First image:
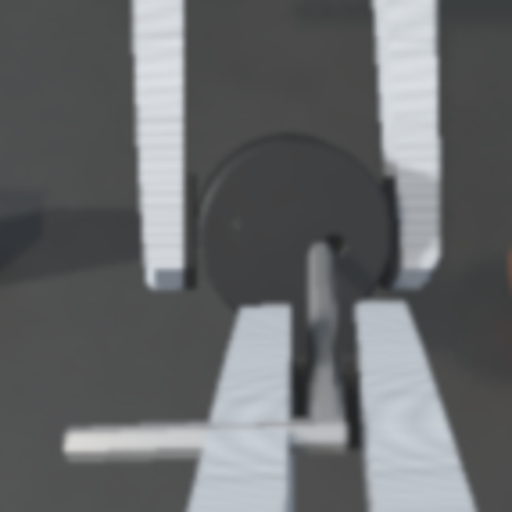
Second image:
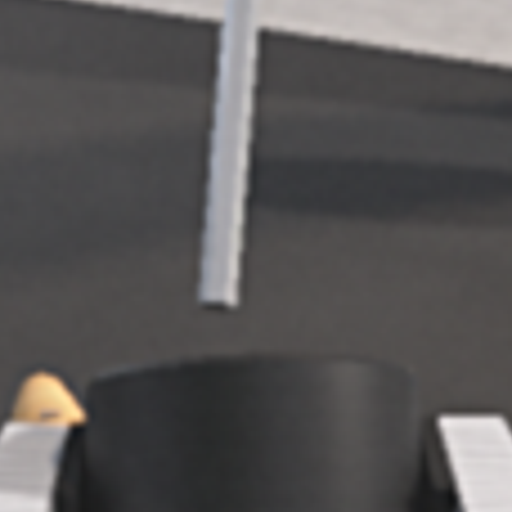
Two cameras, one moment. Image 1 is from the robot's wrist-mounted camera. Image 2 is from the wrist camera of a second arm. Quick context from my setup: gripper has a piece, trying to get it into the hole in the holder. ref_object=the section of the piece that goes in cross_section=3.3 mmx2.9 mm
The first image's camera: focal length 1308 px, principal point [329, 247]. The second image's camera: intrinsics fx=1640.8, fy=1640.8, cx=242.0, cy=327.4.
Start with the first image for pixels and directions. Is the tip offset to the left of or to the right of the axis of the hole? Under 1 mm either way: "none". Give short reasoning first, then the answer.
Tip at [321, 252], hole at [334, 245]
Gap along the axis ≈ 7.0 mm
Pushed straight in, it lands at [315, 246]
Its miss has a component of 19.0 px to the left
Scale that way ≈ 6.44 px/mm
Offset = 19.0 / 6.44 = 3.0 mm
Final answer: left

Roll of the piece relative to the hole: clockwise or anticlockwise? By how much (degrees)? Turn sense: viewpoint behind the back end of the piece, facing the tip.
Can't tell exactly from this view: somewhere between 5° clockwise and 35° anticlockwise. A closer look or another angle would help.

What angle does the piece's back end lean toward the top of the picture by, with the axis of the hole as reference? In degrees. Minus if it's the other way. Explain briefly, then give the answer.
Tip at [321, 252]
50 mm back along its center line: [325, 362]
If it were straight, that would be at [372, 314]
The difference has a component of 47.9 px toward the bottom of the picture
At about 8.8 px/mm, that's 47.9 / 8.8 = 5.4 mm
Its back end leans asin(5.4 / 50) = 6° that way, so its tip points toward the top of the picture
Final answer: -6

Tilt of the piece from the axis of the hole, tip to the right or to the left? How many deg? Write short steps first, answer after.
Tip at [321, 252]
50 mm back along its center line: [325, 362]
If it were straight, that would be at [372, 314]
The difference has a component of 46.5 px to the left
At about 8.89 px/mm, that's 46.5 / 8.89 = 5.2 mm
Its back end leans asin(5.2 / 50) = 6° that way, so its tip points to the right
Final answer: 6° right
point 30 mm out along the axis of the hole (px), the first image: [363, 275]
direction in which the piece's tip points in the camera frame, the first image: [-0.02, -0.24, 0.97]
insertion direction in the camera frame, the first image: [-0.12, -0.14, 0.98]
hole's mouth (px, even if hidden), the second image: [186, 382]
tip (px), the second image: [216, 307]
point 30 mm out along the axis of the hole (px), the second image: [179, 70]
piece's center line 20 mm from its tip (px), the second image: [233, 109]
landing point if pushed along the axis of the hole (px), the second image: [218, 381]

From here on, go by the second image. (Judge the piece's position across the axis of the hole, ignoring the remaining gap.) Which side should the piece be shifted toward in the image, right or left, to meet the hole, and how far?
Left, 2.9 mm

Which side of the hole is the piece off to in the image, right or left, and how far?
Right, 2.9 mm
